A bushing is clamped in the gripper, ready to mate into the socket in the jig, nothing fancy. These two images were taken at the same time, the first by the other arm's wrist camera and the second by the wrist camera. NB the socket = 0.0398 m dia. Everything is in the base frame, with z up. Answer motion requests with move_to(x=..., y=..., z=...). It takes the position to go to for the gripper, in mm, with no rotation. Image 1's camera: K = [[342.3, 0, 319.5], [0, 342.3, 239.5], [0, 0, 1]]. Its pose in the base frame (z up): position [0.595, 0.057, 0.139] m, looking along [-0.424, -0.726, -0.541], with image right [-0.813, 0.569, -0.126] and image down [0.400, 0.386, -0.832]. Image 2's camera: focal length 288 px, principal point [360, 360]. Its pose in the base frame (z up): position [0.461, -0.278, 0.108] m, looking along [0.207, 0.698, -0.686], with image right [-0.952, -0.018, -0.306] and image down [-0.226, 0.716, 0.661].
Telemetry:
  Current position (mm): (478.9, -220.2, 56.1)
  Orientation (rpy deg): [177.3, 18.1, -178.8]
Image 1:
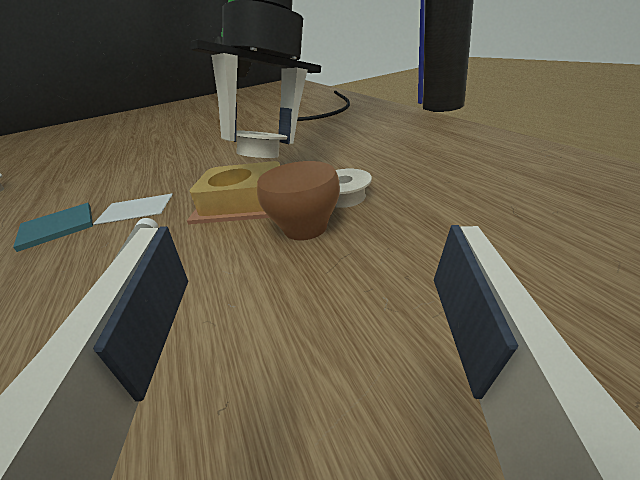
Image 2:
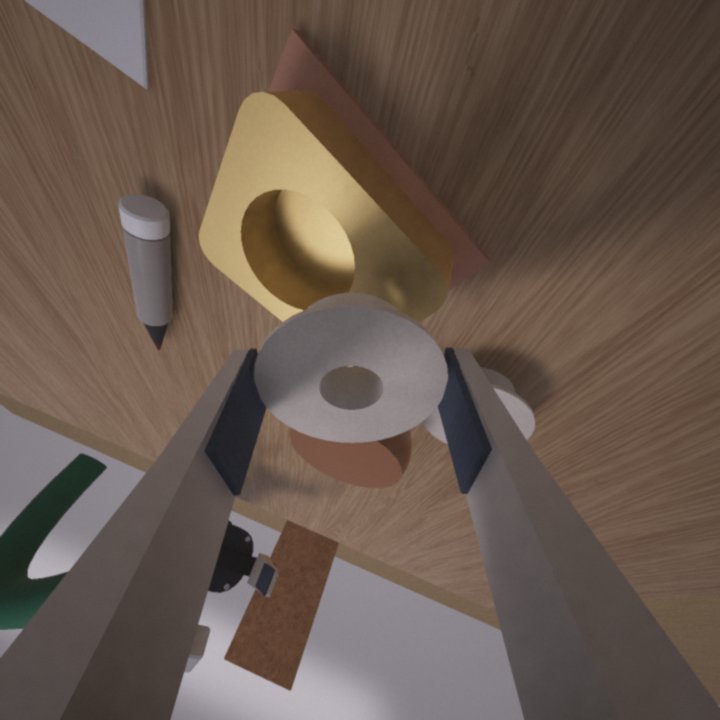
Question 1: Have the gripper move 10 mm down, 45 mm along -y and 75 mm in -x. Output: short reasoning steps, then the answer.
Now at (478.9, -220.2, 56.1)
Move by (-75.0, -45.0, -10.0)
x: 478.9 - 75.0 = 403.9
y: -220.2 - 45.0 = -265.2
z: 56.1 - 10.0 = 46.1
=> move_to(x=403.9, y=-265.2, z=46.1)
